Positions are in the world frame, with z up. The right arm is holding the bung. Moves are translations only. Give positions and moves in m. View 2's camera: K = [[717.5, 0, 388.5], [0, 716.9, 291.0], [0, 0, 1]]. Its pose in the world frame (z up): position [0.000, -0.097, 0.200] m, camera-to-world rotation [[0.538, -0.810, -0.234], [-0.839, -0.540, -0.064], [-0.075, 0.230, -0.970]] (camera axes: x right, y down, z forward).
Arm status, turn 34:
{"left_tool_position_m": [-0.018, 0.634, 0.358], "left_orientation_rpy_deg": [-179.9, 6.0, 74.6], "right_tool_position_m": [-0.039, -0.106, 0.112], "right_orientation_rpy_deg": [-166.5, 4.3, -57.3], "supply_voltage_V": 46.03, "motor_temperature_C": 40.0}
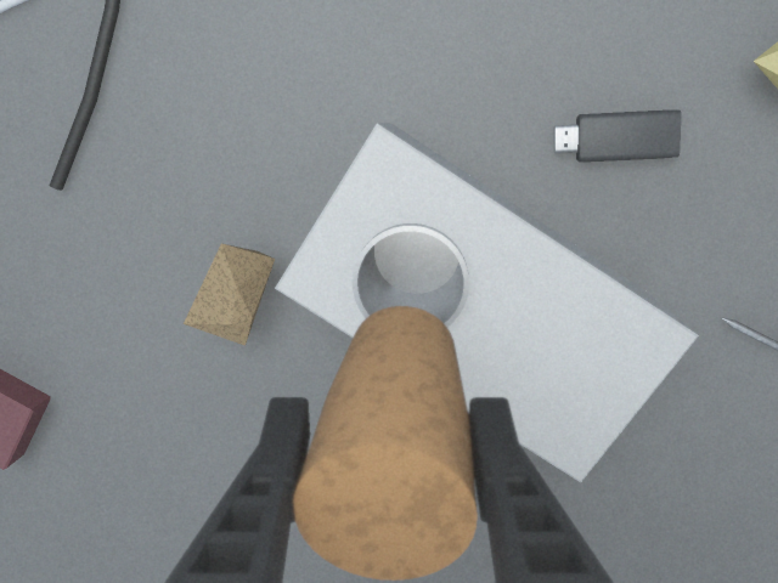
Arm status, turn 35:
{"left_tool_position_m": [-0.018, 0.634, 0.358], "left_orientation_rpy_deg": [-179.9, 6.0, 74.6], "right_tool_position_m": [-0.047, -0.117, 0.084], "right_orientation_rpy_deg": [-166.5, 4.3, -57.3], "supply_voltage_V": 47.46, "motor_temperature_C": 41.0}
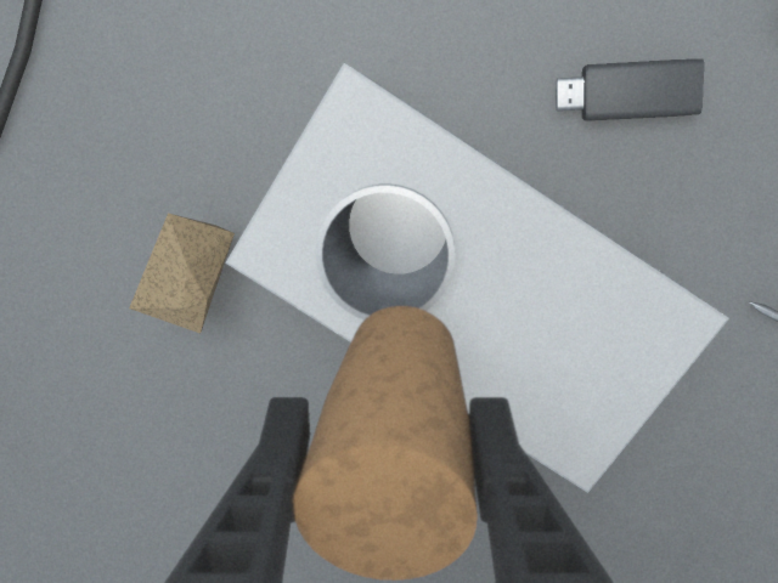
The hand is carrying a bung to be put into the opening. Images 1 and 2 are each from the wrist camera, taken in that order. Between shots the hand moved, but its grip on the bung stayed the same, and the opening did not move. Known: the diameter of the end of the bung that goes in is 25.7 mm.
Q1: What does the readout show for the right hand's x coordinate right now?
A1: -0.047
